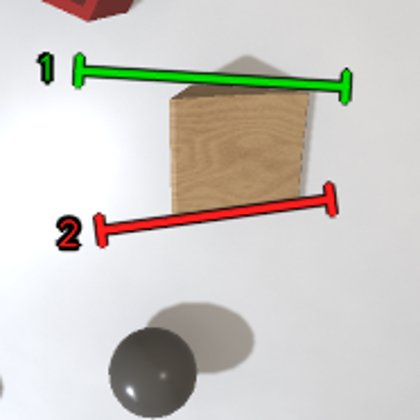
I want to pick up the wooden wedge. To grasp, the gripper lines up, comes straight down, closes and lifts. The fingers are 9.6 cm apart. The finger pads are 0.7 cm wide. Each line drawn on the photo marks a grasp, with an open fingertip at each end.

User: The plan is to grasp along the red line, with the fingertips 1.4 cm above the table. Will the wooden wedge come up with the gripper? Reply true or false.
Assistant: false
